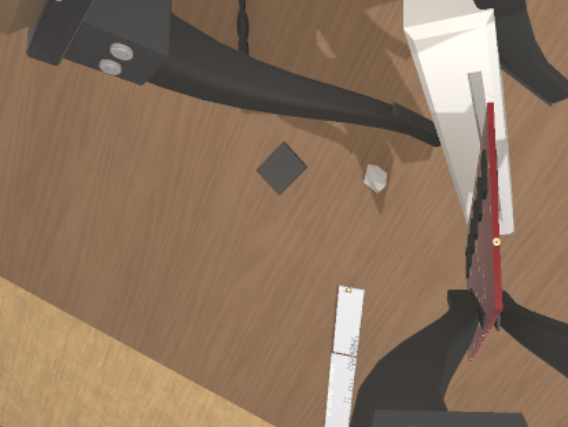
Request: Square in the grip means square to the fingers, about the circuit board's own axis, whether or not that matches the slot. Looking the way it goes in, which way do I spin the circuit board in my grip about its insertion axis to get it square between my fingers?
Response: Clockwise
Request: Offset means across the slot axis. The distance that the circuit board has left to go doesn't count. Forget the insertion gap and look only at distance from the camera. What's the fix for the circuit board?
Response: Move it toward the camera.
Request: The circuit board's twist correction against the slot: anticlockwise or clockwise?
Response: The twist correction is anticlockwise.
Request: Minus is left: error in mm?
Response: -5.1 mm
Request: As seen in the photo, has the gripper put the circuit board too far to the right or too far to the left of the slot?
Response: It has put it too far to the left.
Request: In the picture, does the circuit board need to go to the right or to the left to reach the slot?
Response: It needs to go to the right.
